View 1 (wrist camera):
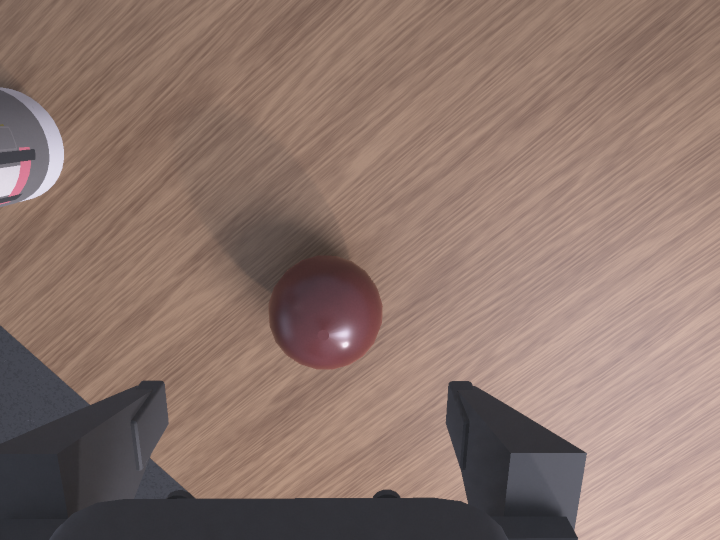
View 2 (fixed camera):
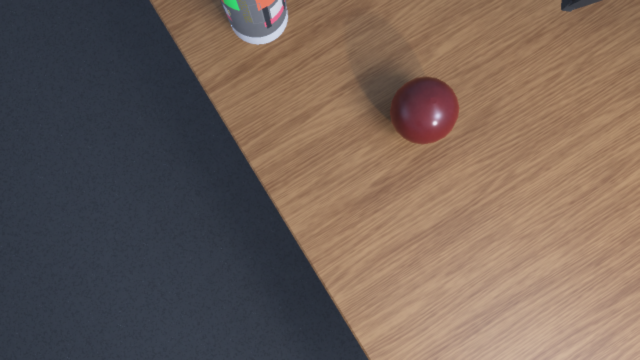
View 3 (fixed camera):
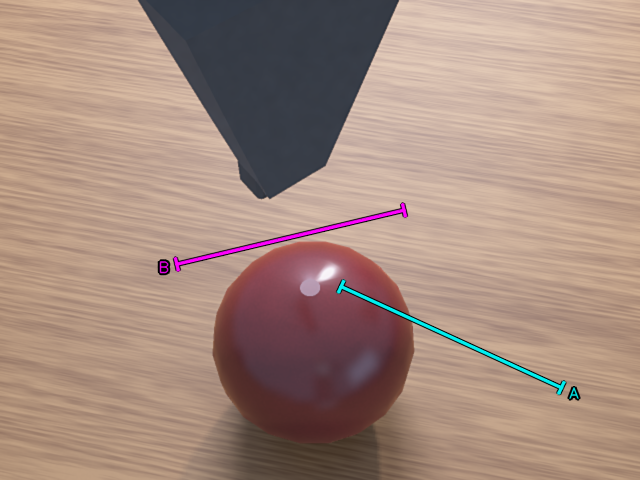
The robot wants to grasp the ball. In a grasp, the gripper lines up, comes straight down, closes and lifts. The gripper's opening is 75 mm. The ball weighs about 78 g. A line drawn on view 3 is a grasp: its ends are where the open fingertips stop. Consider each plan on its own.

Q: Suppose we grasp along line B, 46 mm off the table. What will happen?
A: A finger catches its edge, and pushes it aside.

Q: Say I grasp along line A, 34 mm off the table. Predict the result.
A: A finger hits the ball on the way in.
